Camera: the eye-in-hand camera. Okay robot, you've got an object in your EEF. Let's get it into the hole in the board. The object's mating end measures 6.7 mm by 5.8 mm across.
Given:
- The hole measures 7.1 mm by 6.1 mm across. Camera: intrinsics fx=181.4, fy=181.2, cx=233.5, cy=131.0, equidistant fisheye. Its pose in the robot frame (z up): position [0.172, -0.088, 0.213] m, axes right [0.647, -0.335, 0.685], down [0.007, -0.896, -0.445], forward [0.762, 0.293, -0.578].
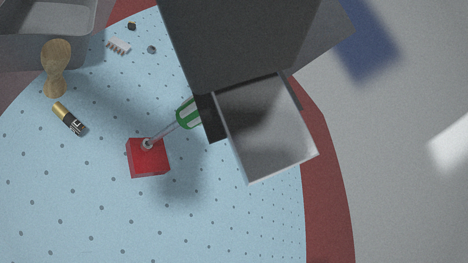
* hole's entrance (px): (147, 143)
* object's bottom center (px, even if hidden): (149, 142)
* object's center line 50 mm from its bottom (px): (170, 128)
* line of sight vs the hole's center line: 31°
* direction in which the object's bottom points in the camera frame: [-0.73, 0.30, 0.62]
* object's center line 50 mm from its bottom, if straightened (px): (168, 120)
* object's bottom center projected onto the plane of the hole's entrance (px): (149, 143)
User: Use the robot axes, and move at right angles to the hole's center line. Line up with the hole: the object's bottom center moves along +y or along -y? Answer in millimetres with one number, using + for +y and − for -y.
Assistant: 0
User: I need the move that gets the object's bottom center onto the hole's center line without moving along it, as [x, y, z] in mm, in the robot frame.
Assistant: [-1.8, 0.0, 0.0]
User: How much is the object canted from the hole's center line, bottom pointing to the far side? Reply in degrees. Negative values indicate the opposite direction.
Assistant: 6
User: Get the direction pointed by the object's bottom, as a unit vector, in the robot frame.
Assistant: [0.00, 0.15, -0.99]
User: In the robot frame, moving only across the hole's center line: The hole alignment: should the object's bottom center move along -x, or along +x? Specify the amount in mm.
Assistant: -x, 2 mm
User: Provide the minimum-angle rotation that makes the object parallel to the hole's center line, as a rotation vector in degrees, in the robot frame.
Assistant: [-9, 0, 0]
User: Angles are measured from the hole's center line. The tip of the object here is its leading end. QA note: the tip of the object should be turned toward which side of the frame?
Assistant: Right
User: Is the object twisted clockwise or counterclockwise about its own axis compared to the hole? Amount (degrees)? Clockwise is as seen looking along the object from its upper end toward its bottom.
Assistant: Can't tell exactly from this view: somewhere between 34° clockwise and 13° counterclockwise. I'd look again from closer, or from another side.
